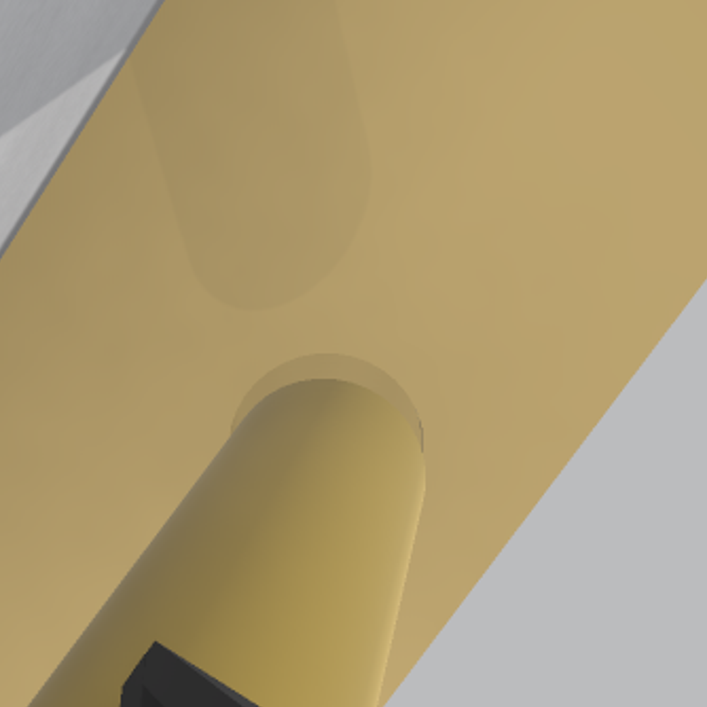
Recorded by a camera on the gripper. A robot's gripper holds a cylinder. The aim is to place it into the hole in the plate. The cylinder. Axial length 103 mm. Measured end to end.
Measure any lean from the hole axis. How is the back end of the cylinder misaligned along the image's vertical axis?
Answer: Tilted down
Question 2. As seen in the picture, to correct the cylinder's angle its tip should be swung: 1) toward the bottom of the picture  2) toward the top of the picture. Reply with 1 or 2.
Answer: 1
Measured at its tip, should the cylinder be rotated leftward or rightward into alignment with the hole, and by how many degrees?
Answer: Leftward, 9°
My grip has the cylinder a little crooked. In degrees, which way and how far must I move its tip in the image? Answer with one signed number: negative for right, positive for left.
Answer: 9°
